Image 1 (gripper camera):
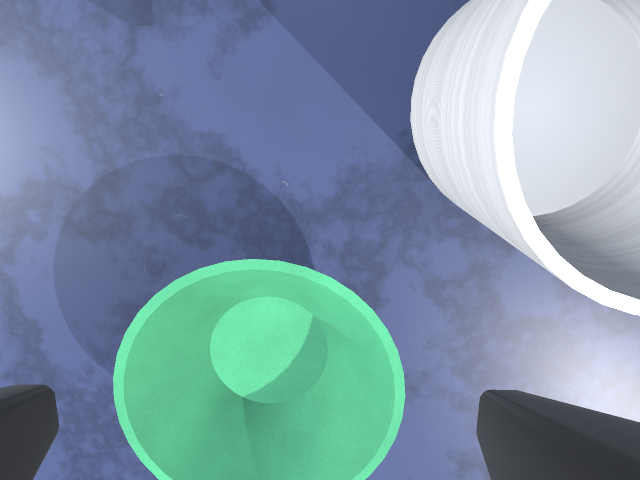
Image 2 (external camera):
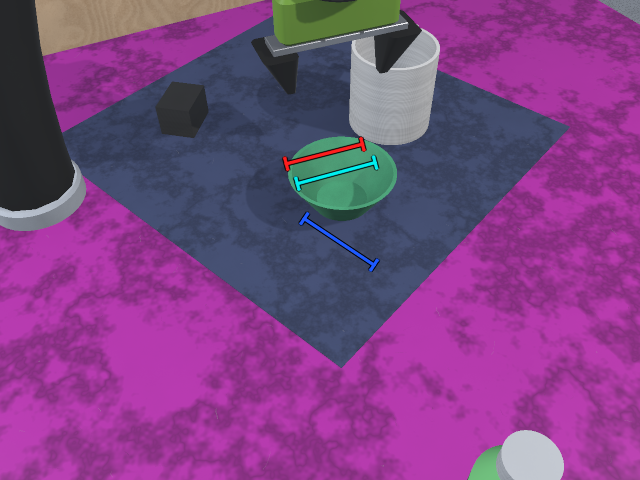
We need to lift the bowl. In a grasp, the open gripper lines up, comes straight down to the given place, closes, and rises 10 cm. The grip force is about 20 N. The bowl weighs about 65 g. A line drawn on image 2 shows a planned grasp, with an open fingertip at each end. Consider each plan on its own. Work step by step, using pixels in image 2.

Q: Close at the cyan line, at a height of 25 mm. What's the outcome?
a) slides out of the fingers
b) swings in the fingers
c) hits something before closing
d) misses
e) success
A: Open fingertips: [297, 183] and [375, 162]
Way in: a finger hits the bowl at [290, 172].
Answer: c

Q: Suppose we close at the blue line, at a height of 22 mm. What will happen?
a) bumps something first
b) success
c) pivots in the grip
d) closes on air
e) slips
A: Open fingertips: [304, 218] and [373, 265]
Way in: a finger hits the bowl at [307, 200].
Answer: a
